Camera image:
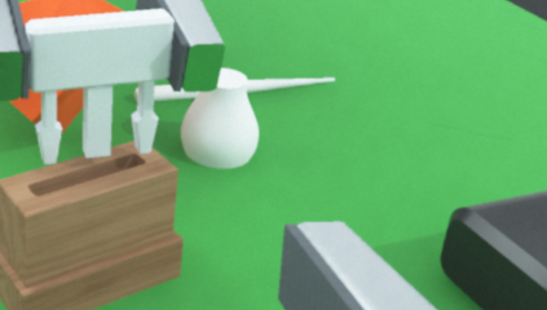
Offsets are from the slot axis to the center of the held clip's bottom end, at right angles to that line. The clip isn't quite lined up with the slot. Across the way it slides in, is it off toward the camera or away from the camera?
away
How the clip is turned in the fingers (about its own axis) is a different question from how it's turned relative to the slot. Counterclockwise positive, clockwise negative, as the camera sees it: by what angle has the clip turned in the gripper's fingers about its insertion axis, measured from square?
2°
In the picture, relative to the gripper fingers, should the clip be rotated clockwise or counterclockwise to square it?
It should be rotated clockwise.
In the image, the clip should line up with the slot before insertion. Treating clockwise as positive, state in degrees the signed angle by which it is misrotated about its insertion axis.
+16°
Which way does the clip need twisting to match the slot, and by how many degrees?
Counterclockwise, 16°
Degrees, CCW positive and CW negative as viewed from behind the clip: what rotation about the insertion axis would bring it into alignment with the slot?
16°
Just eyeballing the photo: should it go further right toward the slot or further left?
It should go further left.
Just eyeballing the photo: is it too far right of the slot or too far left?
It's too far right.
